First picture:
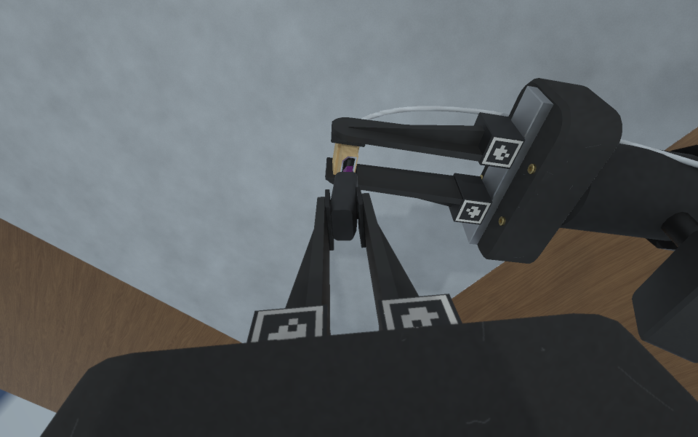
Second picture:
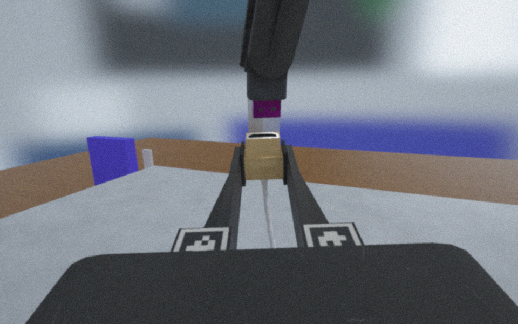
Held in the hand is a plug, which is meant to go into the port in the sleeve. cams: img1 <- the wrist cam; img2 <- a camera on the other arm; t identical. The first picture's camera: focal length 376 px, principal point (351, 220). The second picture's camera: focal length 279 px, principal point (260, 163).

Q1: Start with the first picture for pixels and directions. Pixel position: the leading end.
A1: (348, 178)

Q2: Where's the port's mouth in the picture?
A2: (347, 170)

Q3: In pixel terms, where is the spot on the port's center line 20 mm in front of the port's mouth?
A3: (349, 195)

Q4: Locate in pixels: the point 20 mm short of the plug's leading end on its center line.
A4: (345, 203)

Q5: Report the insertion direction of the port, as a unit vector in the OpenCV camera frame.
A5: [-0.06, -0.66, 0.74]

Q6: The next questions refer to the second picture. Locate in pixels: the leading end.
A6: (266, 117)

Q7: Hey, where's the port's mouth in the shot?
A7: (262, 135)

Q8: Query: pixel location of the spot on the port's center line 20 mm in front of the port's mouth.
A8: (261, 97)

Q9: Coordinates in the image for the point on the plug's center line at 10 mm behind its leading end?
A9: (266, 96)

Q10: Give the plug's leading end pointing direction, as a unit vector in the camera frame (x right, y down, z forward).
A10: [-0.01, 0.93, 0.37]

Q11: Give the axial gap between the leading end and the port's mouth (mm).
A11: 9.9

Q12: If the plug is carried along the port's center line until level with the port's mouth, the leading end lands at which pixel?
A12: (266, 135)

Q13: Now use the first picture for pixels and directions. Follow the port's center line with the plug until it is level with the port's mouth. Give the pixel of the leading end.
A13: (347, 167)

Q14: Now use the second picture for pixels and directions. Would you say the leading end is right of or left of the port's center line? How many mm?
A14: 2.0 mm right

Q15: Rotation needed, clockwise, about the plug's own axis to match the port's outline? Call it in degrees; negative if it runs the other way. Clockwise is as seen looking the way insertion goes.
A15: 13

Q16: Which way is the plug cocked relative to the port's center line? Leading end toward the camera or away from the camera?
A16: toward

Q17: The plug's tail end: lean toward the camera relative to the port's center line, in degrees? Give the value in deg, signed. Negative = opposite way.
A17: -8

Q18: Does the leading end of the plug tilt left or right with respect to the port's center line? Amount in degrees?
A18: 3° left
